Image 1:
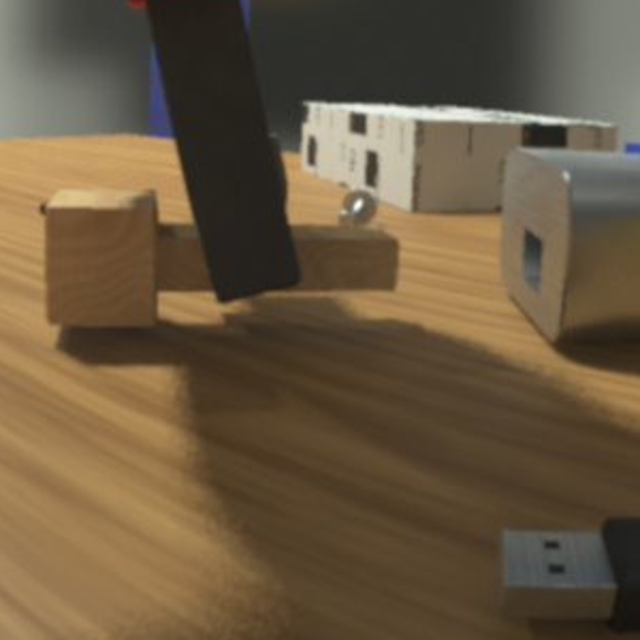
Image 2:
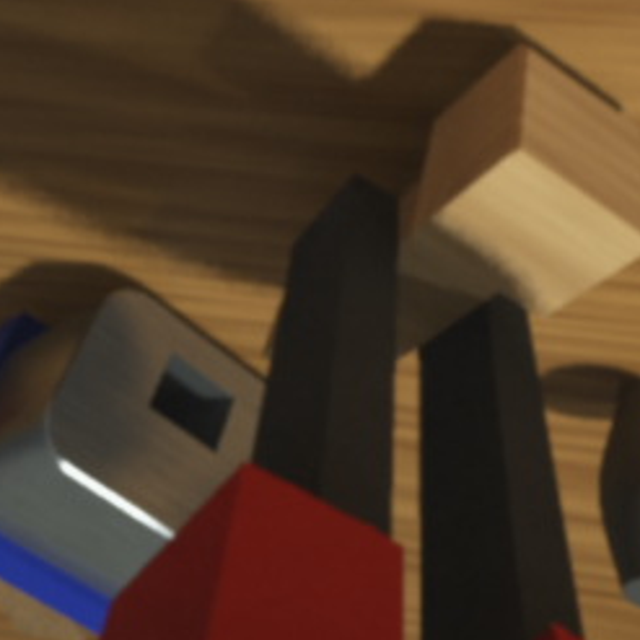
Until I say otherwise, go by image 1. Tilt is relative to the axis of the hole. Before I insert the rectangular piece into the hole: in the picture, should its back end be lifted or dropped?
Lifted
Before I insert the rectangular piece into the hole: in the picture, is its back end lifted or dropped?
Dropped
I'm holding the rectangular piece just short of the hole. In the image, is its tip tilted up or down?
Up
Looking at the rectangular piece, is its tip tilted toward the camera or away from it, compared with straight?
away
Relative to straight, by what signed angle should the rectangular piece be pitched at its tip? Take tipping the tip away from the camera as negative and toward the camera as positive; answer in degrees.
+12°
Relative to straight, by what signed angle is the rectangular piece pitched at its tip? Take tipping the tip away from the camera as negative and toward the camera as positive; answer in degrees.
-12°
